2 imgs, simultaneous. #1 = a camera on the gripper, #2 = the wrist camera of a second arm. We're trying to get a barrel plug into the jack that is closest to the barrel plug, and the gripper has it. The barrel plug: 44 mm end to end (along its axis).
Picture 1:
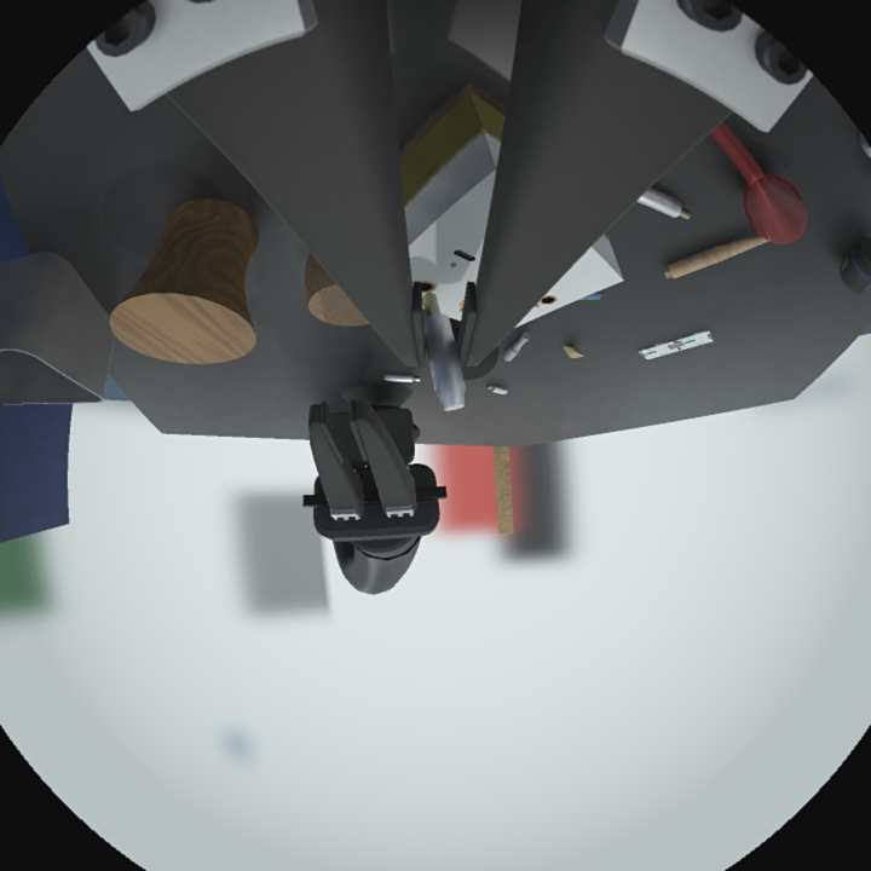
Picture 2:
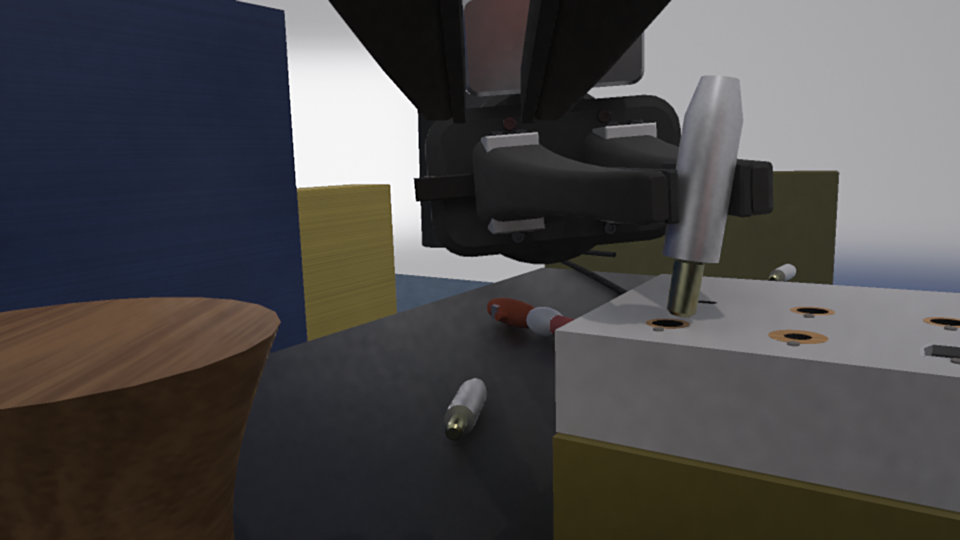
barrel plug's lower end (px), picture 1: (428,295)
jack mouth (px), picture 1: (424,287)
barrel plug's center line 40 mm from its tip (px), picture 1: (452,397)
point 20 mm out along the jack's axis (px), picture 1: (426,335)
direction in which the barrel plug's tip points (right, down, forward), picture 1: [-0.20, -0.97, 0.13]
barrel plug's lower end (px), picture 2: (680,315)
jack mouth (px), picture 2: (667,323)
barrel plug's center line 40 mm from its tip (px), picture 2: (716,99)
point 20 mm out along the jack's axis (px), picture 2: (669,220)
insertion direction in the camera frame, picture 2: [0.03, 0.99, 0.16]
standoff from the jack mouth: 2.2 mm
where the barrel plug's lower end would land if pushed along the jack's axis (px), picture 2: (680,326)
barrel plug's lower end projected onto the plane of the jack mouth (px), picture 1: (428,290)
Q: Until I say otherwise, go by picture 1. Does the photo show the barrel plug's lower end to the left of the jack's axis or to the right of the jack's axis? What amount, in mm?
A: right, 1.5 mm
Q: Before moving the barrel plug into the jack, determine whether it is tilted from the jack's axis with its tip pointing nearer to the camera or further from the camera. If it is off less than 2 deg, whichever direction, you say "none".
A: none
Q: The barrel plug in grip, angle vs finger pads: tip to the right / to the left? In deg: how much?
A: left, 11 deg
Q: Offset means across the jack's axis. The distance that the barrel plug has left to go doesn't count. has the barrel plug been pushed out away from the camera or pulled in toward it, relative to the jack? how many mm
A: pushed out away from the camera, 2.7 mm
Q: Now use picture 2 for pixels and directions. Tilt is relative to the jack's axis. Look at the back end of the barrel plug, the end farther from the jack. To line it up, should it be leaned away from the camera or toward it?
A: Toward it
